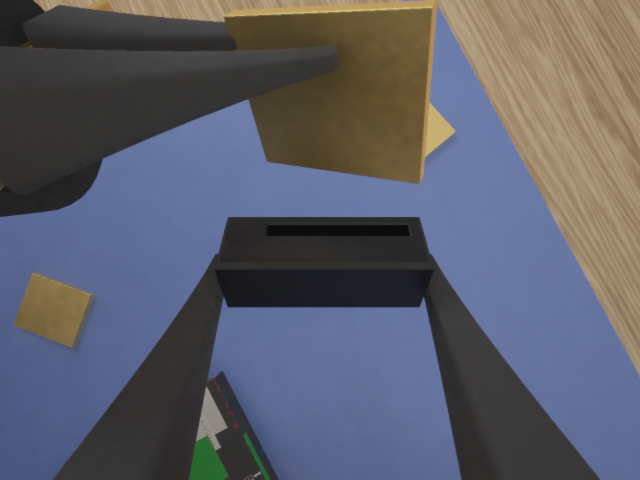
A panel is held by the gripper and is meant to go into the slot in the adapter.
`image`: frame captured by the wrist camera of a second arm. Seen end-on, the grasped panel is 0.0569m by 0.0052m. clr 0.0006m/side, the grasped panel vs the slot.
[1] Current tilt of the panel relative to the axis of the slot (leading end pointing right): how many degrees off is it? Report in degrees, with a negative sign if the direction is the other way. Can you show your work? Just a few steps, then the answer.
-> Leading end at [339, 168]
30 mm back along its center line: [328, 81]
If it were straight, that would be at [343, 81]
The difference has a component of 15.2 px left
At about 3.48 px/mm, that's 15.2 / 3.48 = 4.4 mm
Its back end leans asin(4.4 / 30) = 8° that way, so its leading end points right
Final answer: 8
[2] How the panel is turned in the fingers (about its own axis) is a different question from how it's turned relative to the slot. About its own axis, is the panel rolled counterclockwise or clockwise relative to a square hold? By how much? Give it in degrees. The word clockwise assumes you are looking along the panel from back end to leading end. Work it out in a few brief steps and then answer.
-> Across its leading end, its midline runs from [270, 158] to [421, 179]
Square in the fingers, that would run from [260, 177] to [422, 158]
So it's rolled about 24° clockwise
Final answer: clockwise, 24°
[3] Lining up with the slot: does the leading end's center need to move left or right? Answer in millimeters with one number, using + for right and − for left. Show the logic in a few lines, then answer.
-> Leading end at [339, 168], slot at [338, 229]
Gap along the axis ≈ 29.1 mm
Pushed straight in, it lands at [336, 226]
Its miss has a component of 1.8 px left
Scale that way ≈ 2.45 px/mm
Offset = 1.8 / 2.45 = 0.7 mm
Final answer: 0.7
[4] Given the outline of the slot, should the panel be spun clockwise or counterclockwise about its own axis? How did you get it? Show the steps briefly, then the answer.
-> Across its leading end, its midline runs from [270, 158] to [421, 179]
Matched to the slot, that would run from [260, 177] to [422, 158]
So it's rolled about 24° clockwise
Final answer: counterclockwise
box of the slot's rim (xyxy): [266, 223, 410, 234]
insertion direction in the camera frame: [0.00, 0.68, 0.73]
